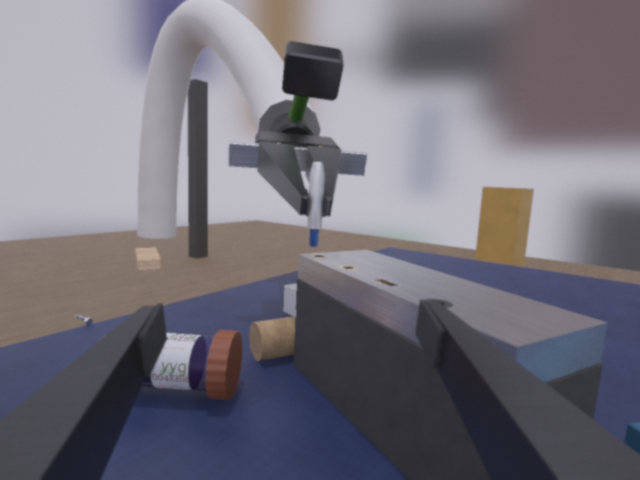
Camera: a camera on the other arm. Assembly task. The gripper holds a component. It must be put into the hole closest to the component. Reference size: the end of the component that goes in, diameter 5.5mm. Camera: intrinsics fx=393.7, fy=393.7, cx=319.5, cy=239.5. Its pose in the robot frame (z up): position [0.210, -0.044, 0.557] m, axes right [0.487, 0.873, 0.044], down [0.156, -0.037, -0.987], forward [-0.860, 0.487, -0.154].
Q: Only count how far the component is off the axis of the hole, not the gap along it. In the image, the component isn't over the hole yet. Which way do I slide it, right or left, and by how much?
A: Right, 3.7 mm
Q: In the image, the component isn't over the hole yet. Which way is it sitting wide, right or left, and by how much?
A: Left, 3.7 mm
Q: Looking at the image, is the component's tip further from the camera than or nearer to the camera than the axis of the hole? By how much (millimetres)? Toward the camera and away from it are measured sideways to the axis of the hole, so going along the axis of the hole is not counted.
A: Unclear from this view: probably between 3.0 mm nearer and 11.0 mm further. A closer look or another angle would help.
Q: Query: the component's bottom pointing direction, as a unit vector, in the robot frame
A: [0.01, -0.02, -1.00]
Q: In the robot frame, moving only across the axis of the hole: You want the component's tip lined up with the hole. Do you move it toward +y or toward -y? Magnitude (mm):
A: +y, 3.3 mm
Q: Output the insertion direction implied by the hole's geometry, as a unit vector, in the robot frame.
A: [0.00, 0.00, -1.00]
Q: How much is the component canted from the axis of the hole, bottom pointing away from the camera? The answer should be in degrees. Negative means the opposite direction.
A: -1.3
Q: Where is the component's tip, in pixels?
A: (313, 246)
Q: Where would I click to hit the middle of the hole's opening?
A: (319, 256)
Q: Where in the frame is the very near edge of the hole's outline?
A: (319, 257)
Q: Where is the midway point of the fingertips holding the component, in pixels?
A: (316, 207)
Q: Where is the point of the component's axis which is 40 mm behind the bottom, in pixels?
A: (317, 178)
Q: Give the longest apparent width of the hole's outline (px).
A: 10 px
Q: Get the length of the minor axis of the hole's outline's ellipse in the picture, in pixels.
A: 2 px
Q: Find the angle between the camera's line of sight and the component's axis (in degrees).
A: 81.4°
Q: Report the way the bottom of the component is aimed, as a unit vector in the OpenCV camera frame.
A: [-0.06, 0.99, 0.13]
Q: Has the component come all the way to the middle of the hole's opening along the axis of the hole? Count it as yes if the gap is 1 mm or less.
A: no
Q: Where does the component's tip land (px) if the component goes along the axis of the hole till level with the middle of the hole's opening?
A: (312, 255)
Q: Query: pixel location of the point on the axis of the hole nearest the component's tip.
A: (319, 246)
